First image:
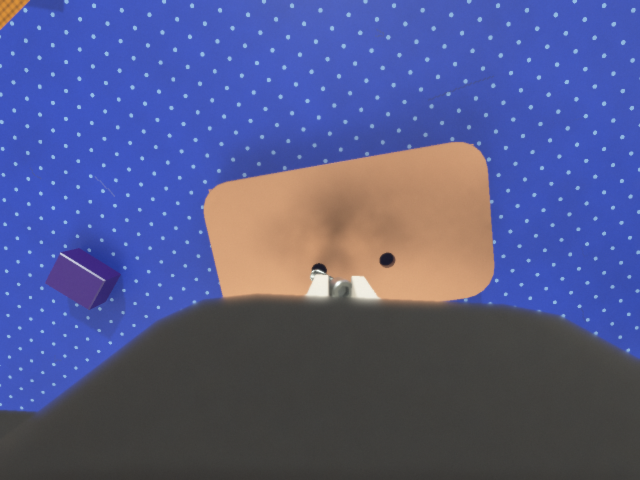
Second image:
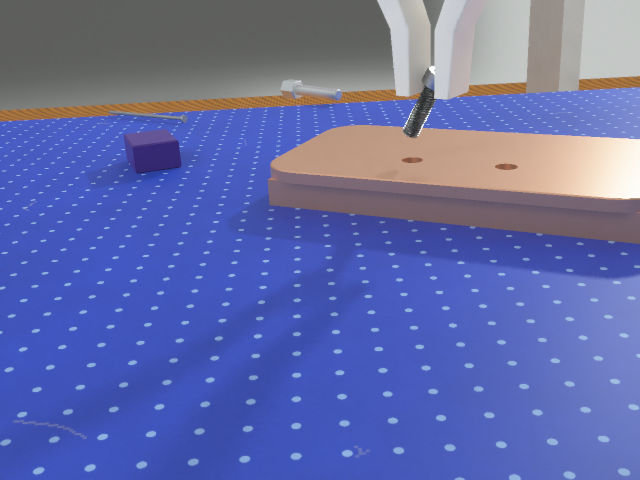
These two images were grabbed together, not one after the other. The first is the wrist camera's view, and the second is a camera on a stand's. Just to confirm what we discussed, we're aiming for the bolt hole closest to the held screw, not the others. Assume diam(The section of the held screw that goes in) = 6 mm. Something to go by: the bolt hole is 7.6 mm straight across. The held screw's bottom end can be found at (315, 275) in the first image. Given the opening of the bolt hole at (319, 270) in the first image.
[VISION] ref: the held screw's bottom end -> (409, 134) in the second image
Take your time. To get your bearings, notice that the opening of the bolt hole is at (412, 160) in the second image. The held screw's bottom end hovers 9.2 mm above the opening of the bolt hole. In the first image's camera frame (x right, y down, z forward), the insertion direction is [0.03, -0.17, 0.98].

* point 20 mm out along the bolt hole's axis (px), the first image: (317, 284)
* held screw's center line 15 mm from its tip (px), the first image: (331, 285)
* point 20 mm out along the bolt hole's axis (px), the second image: (412, 103)
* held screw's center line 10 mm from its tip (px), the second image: (421, 110)
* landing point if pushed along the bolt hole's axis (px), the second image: (409, 159)
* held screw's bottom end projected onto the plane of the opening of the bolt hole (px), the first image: (316, 270)
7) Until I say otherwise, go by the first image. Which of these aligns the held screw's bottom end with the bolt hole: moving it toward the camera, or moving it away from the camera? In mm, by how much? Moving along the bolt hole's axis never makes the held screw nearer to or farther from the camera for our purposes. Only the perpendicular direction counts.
0 mm
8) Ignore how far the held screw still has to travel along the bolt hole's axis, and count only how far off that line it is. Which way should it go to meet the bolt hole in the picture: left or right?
Right
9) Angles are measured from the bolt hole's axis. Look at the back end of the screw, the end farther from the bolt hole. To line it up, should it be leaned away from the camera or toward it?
Away
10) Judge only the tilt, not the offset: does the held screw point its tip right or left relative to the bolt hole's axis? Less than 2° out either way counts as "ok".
left
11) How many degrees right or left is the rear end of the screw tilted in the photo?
28° right.
